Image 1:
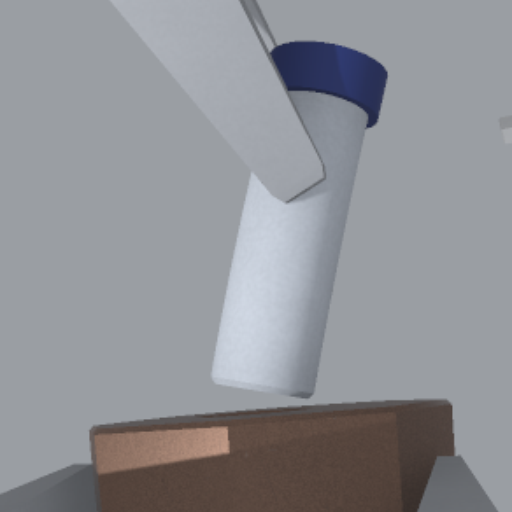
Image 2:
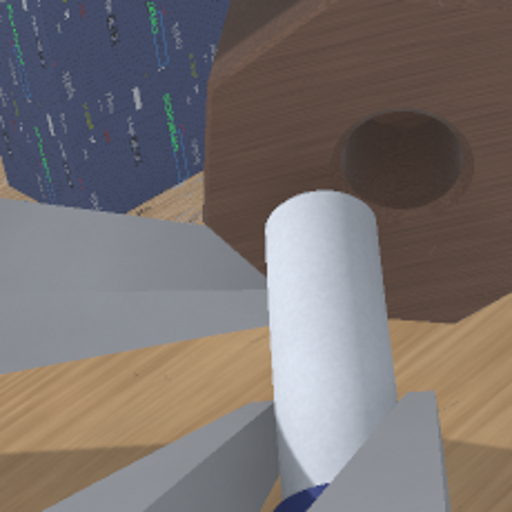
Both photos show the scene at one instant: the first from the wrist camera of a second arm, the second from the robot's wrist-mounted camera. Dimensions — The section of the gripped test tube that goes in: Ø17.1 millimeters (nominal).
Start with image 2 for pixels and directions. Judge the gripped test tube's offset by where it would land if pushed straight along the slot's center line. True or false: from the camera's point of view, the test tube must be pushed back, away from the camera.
False

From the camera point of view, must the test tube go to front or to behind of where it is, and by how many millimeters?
To front, 8.1 mm

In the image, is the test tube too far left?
Yes

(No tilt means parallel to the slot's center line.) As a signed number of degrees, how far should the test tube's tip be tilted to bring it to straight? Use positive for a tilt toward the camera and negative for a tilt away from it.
-12°

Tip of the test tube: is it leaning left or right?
Left.
